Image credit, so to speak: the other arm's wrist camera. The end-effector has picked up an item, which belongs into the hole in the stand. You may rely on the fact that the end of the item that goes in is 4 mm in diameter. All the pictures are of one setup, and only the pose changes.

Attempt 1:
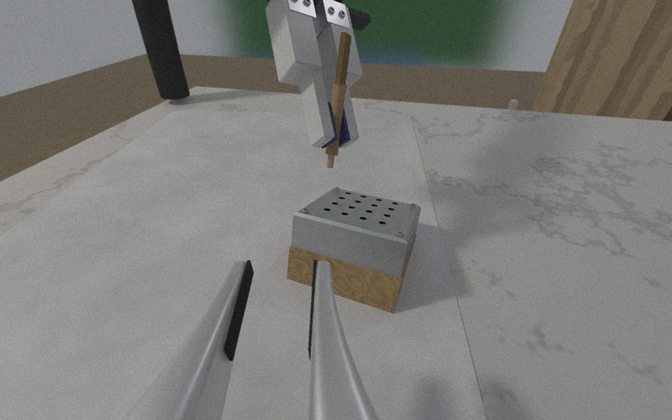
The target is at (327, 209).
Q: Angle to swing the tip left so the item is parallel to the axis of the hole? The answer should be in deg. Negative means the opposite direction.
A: -1

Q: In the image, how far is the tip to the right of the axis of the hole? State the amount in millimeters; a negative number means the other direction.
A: -0.9

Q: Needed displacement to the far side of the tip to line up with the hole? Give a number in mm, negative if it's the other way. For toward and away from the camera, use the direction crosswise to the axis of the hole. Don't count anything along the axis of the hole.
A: 0.7

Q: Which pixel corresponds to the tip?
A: (329, 167)

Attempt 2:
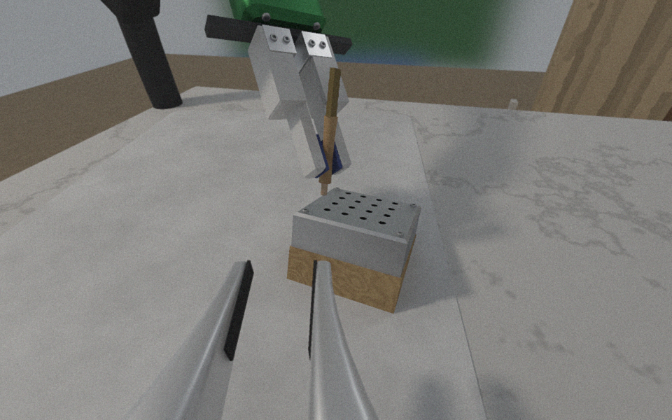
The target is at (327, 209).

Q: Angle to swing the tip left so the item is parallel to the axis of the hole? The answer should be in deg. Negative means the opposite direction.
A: 0

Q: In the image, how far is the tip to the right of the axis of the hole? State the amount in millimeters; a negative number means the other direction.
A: -3.1

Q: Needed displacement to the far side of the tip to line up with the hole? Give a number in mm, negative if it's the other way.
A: 2.0

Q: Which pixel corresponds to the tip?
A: (323, 194)

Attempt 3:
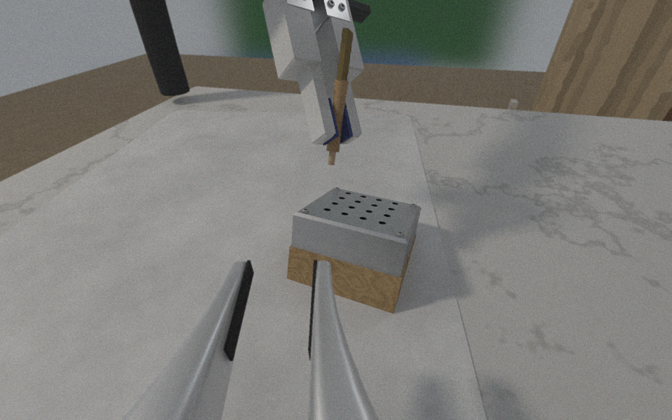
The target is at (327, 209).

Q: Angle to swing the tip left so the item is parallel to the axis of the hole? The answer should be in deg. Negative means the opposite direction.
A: -2

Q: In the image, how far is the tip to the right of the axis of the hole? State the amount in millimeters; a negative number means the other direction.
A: -0.4

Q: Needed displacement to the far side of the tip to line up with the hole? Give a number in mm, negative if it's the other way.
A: 2.5

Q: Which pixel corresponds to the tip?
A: (331, 164)

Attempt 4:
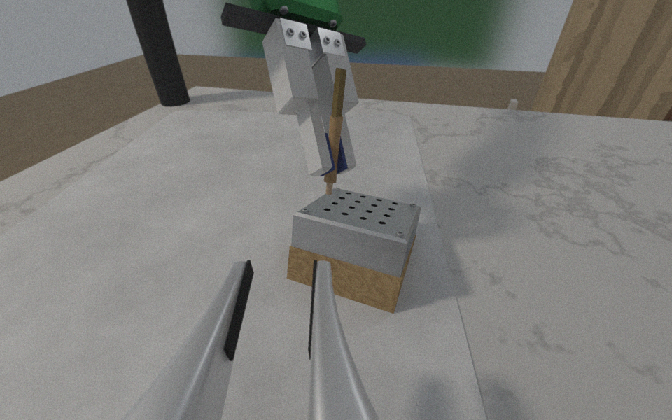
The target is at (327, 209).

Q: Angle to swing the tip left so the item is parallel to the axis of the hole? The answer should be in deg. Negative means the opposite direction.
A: 0

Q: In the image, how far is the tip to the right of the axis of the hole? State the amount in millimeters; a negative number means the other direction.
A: 0.0

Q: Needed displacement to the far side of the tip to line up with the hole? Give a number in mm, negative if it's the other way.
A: 0.0

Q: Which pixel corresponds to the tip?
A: (328, 193)

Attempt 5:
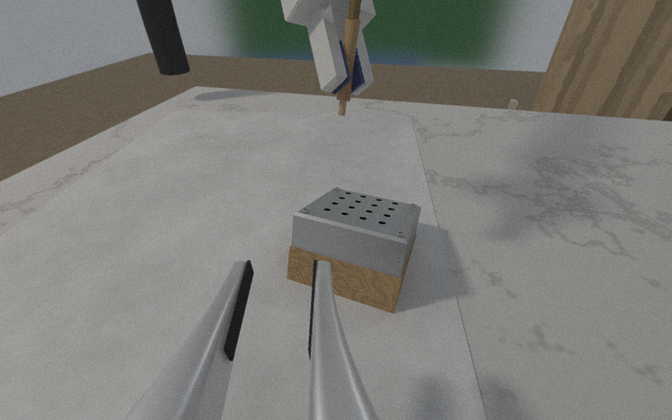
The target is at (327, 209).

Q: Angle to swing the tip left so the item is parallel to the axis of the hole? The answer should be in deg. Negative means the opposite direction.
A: -1

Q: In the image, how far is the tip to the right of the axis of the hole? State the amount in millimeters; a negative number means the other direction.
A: 2.7

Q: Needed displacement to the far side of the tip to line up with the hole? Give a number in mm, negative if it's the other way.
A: 2.9

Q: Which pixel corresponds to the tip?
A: (341, 115)

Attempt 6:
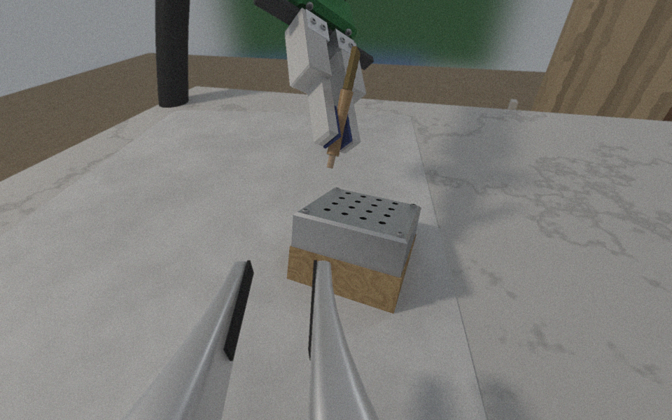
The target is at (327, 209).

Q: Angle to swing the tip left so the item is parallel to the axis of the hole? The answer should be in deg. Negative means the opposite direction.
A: -7

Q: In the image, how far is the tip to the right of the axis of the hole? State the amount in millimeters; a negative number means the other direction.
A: -1.0

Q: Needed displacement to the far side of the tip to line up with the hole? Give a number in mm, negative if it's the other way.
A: -1.3

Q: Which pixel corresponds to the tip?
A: (329, 168)

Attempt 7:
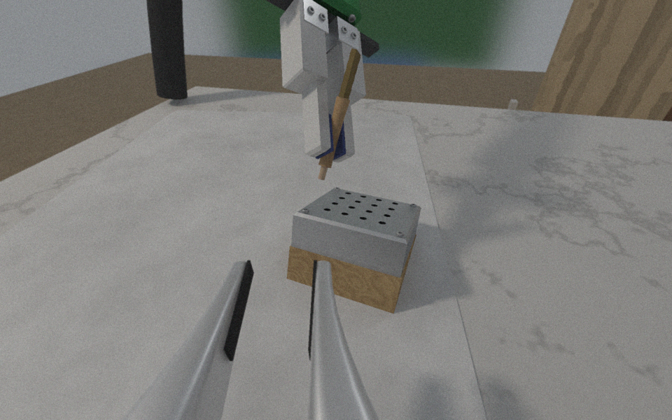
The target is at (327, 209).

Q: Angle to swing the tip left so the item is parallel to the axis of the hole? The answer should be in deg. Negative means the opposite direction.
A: -10

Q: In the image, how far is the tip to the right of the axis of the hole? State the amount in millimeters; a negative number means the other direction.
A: -5.5

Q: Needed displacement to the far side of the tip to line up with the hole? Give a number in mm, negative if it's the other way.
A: 7.6

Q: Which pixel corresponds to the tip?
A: (321, 179)

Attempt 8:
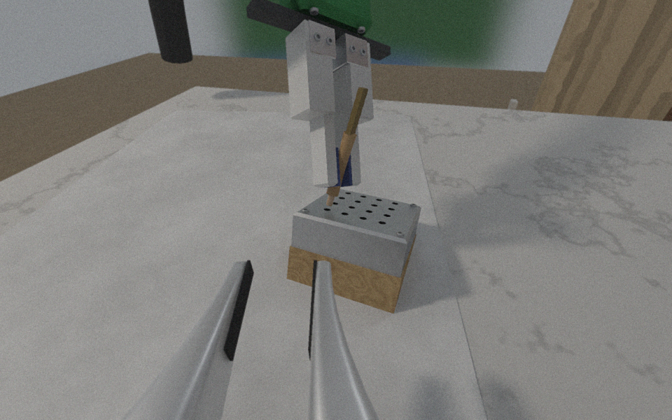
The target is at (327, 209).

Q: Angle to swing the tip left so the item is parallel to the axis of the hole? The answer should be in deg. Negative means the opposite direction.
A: -10

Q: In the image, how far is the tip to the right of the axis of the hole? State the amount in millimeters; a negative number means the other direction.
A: 0.9

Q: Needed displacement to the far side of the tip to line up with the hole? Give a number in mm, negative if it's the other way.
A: 0.7

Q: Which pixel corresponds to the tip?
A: (329, 204)
